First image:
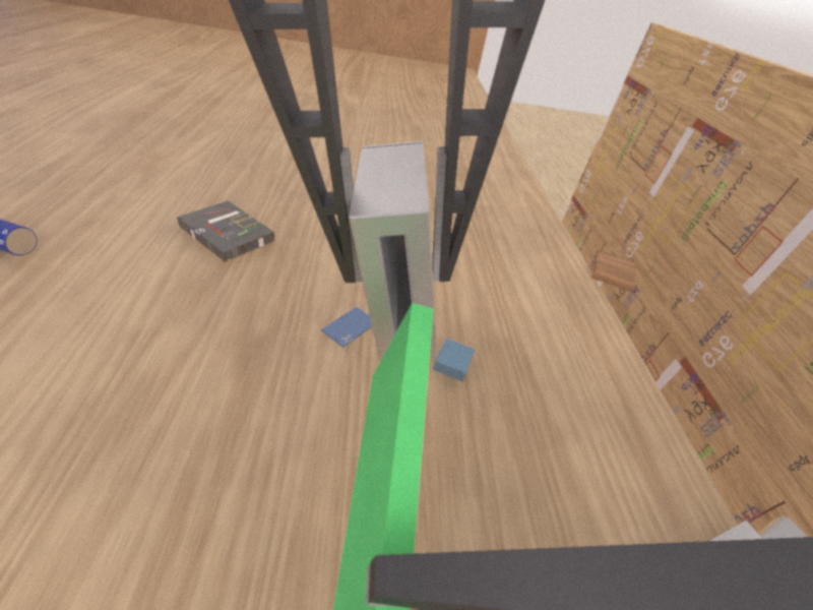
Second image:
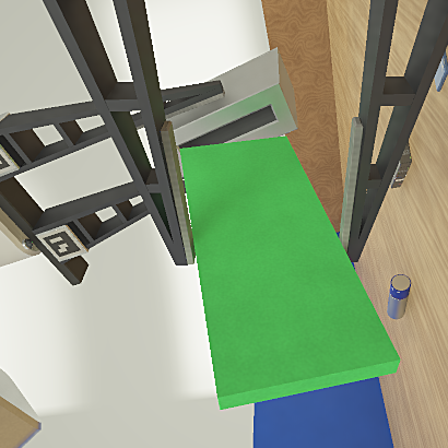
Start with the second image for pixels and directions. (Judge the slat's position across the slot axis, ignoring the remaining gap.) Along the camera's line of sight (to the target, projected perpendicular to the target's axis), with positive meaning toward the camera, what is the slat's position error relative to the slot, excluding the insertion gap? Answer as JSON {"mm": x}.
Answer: {"mm": 1.7}
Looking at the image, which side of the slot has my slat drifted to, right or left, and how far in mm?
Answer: Right, 3.6 mm
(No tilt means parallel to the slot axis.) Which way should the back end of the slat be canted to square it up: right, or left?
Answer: It should be canted left.
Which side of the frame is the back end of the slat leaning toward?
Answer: Right
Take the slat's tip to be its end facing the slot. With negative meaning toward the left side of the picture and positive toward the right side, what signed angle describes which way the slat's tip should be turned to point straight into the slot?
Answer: +13°
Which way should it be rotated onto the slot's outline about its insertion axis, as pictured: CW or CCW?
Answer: CCW
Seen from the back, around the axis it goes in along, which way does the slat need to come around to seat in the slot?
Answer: Counterclockwise
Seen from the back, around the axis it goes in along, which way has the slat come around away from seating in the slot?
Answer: Clockwise
